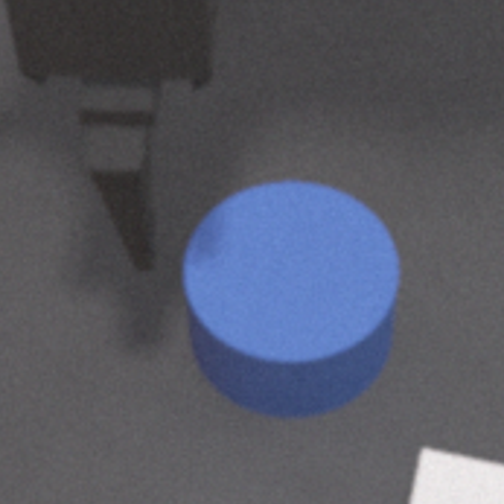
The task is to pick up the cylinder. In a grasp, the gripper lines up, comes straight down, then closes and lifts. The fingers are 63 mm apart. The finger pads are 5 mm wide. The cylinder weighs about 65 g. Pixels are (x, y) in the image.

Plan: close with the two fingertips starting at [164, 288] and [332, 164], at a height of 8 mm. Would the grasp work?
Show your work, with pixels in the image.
Way in: clear.
The fingers overlap it by 21 mm from their tips.
They only catch its edge, so the first finger pushes it aside.
Answer: No
